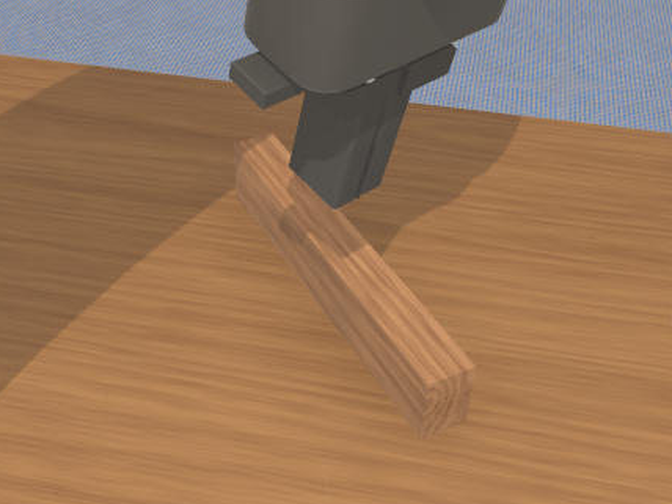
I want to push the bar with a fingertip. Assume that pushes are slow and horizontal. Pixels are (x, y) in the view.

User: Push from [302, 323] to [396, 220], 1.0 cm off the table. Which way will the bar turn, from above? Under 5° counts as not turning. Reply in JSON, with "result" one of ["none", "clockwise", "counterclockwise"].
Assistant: {"result": "counterclockwise"}
